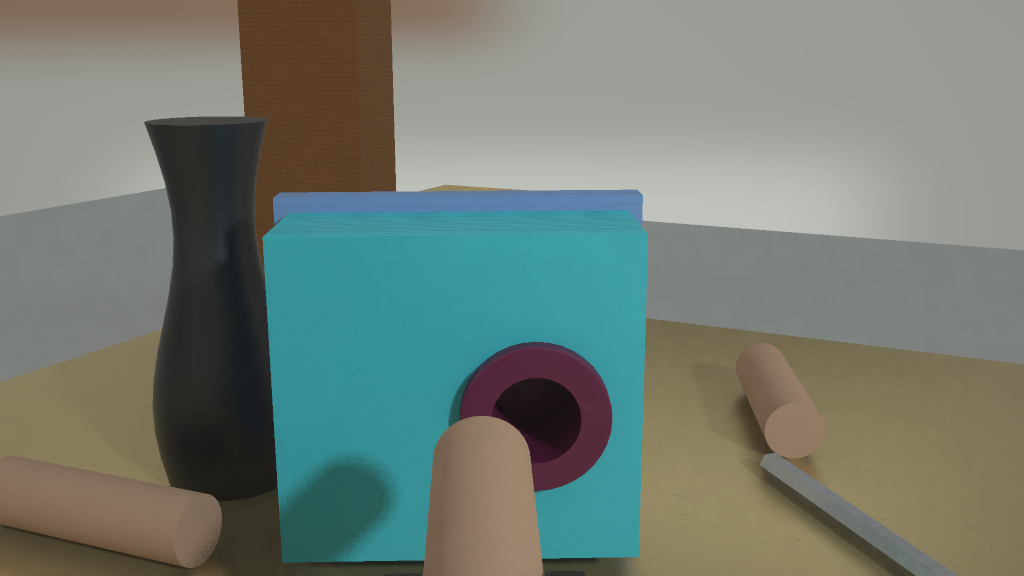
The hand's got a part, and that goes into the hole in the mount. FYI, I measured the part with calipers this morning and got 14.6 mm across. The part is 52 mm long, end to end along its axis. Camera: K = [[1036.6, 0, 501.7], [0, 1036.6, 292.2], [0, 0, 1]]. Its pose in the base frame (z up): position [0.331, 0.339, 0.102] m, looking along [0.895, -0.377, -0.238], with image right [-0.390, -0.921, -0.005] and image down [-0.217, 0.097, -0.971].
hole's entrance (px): x=536, y=421
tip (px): x=481, y=460
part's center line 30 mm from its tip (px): x=483, y=572
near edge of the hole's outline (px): x=533, y=378
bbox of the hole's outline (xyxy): [491, 378, 581, 462]
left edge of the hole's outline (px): x=491, y=424
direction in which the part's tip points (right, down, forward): [-0.03, -0.30, 0.95]
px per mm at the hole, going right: 5.6
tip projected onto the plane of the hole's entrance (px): x=481, y=393
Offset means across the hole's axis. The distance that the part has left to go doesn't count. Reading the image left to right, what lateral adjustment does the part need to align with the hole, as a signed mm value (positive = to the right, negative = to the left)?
+9.4 mm
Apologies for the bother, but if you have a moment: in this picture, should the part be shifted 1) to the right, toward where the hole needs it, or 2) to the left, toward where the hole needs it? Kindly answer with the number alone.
1
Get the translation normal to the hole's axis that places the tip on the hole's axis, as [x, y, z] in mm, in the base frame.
[-3.6, -9.1, -5.3]
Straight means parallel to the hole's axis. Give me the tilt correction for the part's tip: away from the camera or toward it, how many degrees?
Away from the camera, 4°
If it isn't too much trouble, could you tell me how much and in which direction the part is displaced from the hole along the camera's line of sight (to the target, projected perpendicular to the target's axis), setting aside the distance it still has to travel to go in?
6.0 mm toward the camera
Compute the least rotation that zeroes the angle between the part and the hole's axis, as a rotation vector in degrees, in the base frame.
[1, 3, 0]
